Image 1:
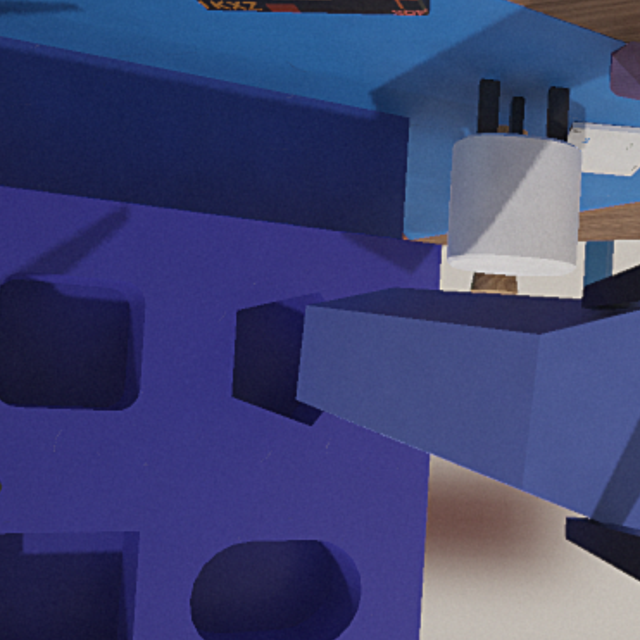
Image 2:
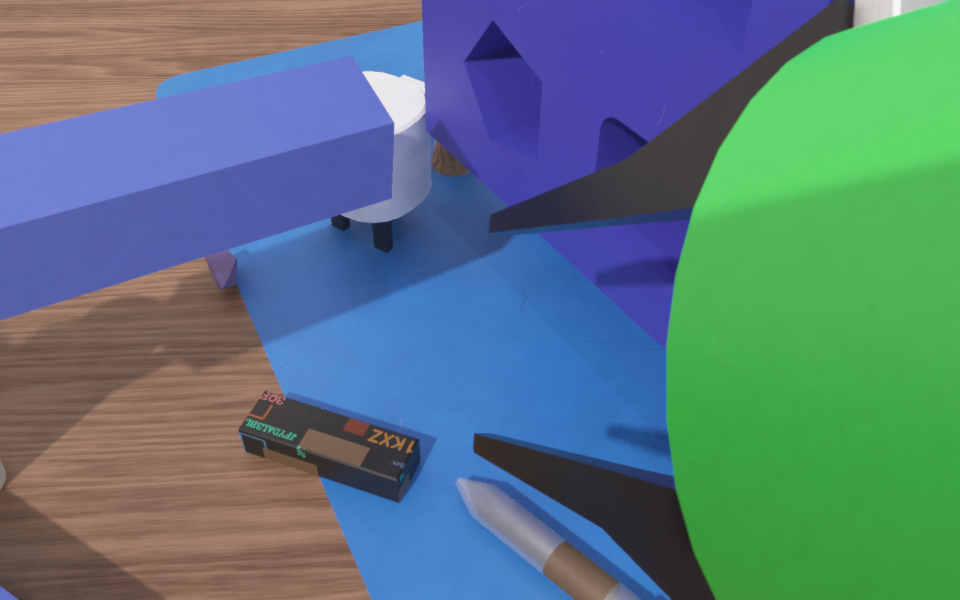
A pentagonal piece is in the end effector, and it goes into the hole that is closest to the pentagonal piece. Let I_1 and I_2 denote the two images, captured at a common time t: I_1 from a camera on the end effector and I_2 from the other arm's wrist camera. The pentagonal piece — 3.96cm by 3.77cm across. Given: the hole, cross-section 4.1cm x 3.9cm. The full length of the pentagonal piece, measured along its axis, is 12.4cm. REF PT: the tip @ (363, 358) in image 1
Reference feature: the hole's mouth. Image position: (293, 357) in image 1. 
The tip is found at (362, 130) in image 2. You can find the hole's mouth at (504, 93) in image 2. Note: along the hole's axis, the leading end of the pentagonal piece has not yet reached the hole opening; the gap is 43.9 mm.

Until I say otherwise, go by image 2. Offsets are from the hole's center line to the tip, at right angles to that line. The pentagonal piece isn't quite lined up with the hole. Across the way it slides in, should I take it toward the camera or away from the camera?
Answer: toward

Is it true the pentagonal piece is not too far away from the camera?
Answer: No

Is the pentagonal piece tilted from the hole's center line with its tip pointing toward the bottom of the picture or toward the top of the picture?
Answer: down

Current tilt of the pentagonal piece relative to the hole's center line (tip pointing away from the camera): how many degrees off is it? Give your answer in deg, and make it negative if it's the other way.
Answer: 3

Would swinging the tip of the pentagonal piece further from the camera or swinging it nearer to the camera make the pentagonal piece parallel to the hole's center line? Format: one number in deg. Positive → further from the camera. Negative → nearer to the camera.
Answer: -3
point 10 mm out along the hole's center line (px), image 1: (303, 357)
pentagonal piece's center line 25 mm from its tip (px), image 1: (397, 366)
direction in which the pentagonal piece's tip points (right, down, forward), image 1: [-0.51, -0.09, 0.85]
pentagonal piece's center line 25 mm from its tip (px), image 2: (279, 152)
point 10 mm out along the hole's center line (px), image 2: (476, 104)
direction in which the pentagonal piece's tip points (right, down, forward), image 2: [0.83, -0.32, 0.46]
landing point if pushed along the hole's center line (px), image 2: (492, 84)
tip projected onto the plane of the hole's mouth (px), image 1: (313, 359)
